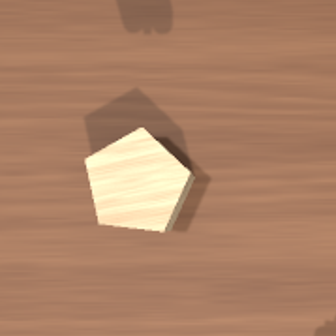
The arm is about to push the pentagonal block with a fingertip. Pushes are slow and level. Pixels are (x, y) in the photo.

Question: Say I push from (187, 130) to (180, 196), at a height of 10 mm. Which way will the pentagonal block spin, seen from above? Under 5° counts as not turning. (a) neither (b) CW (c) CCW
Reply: b

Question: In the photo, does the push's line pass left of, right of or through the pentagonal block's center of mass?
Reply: Right of it

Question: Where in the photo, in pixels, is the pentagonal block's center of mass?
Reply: (141, 185)

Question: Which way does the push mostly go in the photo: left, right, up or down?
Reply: down
